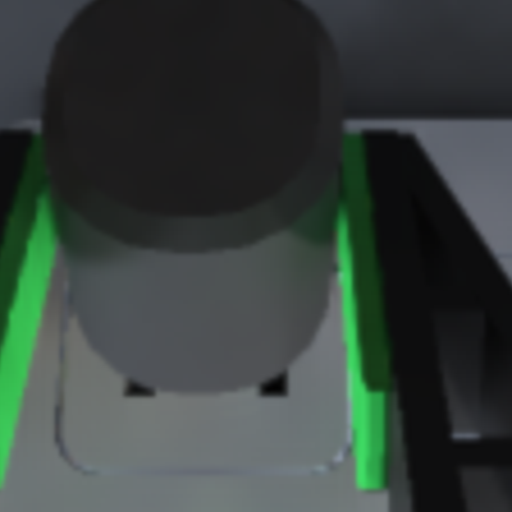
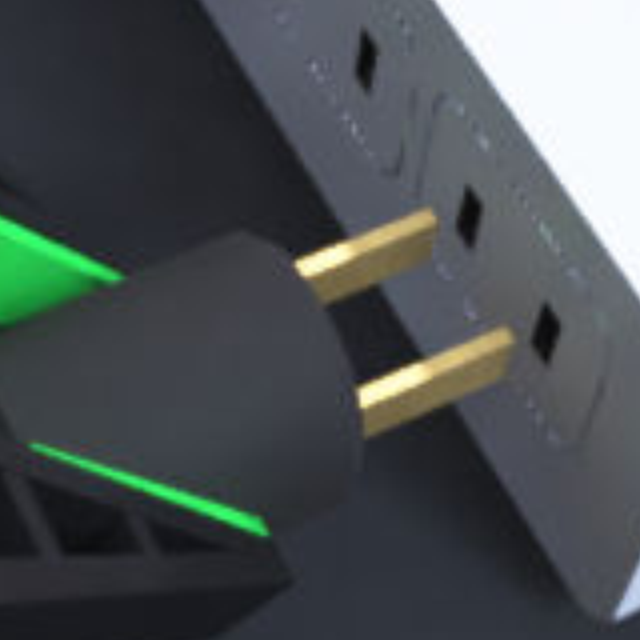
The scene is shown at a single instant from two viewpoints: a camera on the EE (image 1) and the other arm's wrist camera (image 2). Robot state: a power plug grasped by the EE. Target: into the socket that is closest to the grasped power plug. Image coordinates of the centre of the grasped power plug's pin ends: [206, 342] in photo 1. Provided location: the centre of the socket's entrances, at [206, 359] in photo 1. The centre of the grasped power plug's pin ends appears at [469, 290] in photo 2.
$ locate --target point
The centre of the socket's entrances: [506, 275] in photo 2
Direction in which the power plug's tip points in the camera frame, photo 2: [0.89, -0.35, 0.28]
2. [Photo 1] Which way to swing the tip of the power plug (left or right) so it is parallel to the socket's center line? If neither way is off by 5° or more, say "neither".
neither
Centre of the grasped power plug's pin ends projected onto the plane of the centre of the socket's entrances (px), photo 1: [207, 358]
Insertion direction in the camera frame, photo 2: [0.89, -0.36, 0.28]
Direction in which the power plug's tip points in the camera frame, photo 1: [-0.01, 0.59, 0.81]
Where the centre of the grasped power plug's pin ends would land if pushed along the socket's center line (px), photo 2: [506, 275]
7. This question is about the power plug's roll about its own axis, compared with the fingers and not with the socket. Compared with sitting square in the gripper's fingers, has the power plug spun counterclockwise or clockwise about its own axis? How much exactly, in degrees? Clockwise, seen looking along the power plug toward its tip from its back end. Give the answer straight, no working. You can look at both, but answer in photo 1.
0°
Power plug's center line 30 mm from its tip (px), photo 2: [150, 427]
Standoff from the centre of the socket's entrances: 4 mm
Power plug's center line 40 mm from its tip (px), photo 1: [194, 120]
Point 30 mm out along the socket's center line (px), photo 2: [191, 412]
